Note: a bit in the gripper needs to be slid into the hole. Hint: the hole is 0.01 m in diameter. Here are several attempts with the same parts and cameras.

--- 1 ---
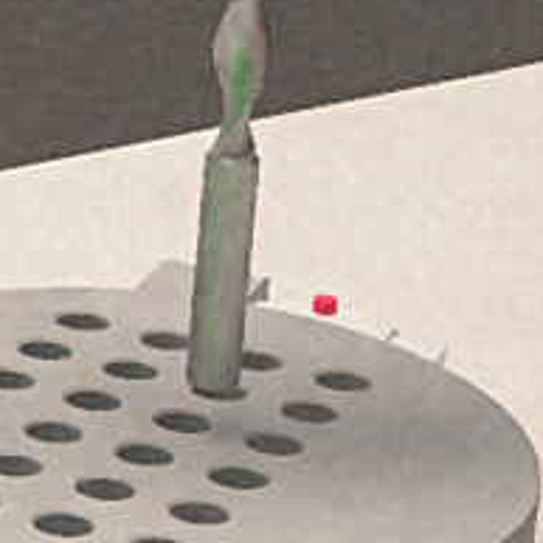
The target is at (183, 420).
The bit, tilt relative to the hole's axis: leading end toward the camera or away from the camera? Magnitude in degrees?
0°

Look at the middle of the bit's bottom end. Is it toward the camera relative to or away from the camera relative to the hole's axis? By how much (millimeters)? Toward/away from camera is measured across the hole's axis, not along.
Toward, 3.2 mm

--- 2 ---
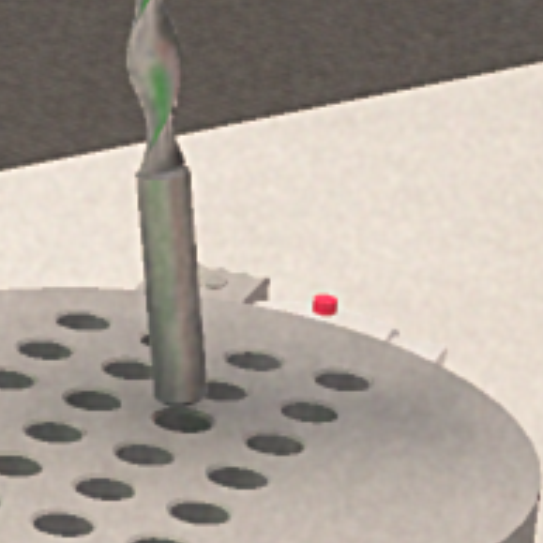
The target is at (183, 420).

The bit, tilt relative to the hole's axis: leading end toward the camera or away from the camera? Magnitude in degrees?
Toward, 1°

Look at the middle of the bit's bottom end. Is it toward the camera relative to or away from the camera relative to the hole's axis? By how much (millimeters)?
Away, 2.3 mm

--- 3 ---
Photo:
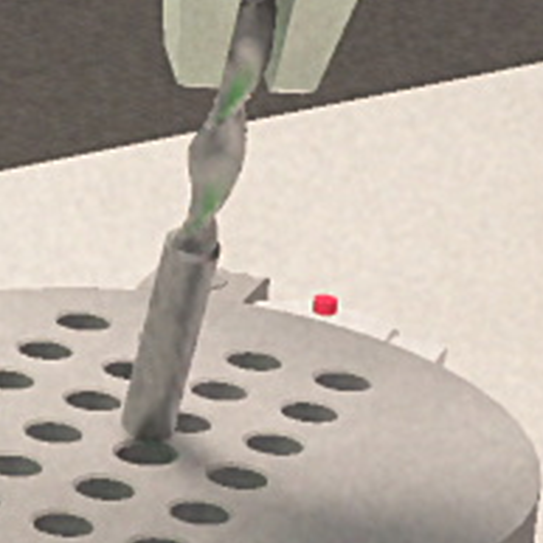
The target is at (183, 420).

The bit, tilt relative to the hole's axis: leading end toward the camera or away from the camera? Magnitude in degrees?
Away, 19°

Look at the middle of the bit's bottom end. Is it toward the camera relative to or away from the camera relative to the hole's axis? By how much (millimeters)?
Toward, 8.2 mm

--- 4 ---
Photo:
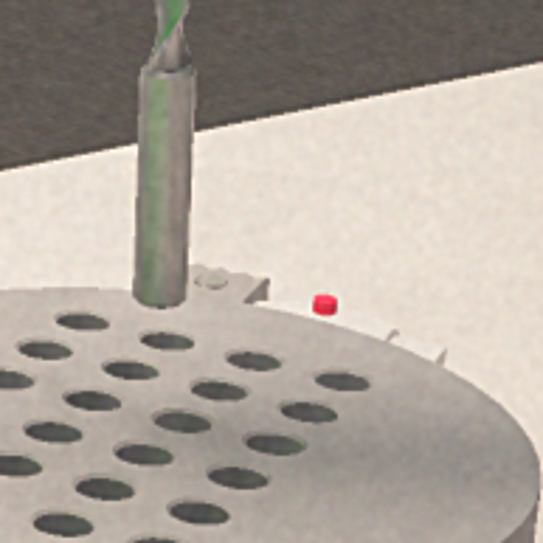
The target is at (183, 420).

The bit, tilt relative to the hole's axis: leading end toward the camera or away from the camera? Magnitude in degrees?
0°

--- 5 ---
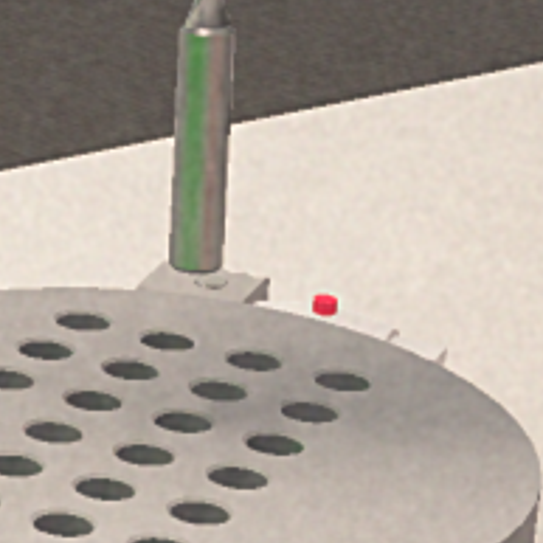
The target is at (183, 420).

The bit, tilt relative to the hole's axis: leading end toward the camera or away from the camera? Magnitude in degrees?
Toward, 6°

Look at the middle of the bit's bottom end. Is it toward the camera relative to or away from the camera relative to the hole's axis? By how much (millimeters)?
Away, 0.1 mm

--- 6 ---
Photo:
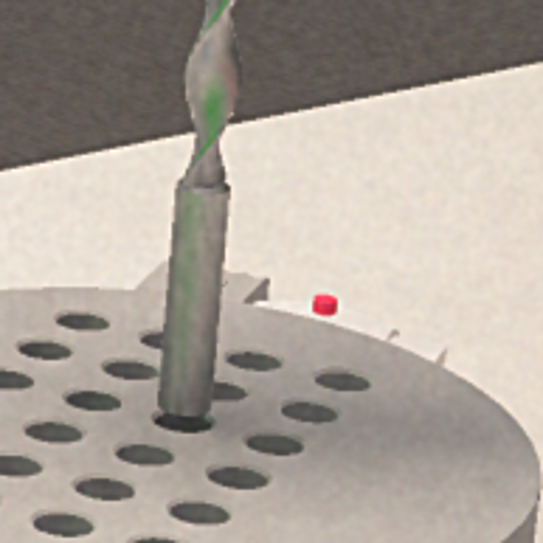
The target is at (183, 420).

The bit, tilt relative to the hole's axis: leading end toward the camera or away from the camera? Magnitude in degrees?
0°

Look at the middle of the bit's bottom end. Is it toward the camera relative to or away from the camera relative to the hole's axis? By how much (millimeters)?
0.0 mm

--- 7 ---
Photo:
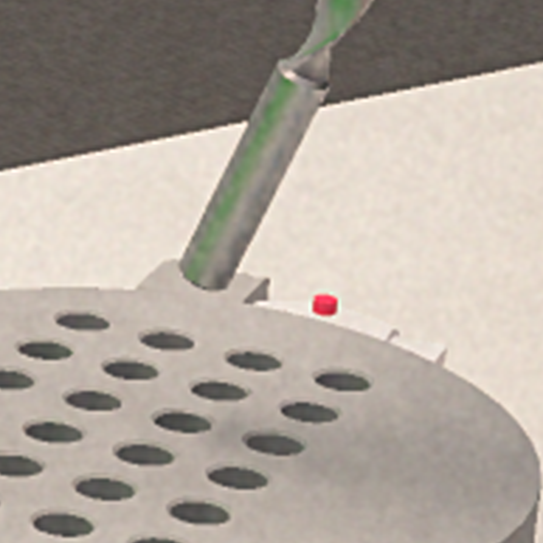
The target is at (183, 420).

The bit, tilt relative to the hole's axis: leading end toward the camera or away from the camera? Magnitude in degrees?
Away, 6°

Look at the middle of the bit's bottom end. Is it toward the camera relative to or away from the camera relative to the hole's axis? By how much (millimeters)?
Toward, 4.3 mm

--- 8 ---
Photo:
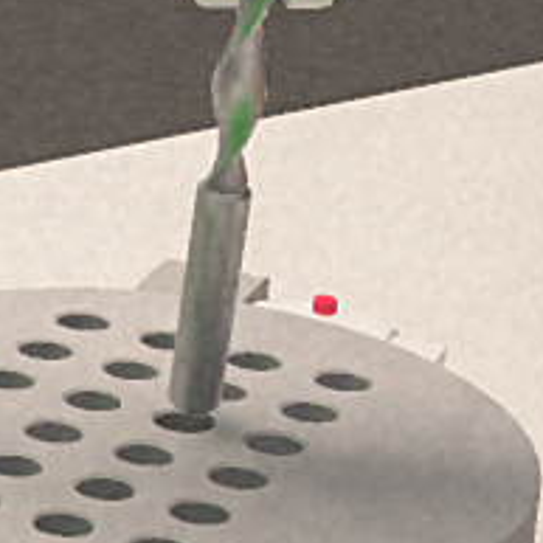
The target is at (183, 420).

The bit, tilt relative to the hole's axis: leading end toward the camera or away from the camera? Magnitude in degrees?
Away, 6°

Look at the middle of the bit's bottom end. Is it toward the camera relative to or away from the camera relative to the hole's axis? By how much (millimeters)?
Away, 0.4 mm
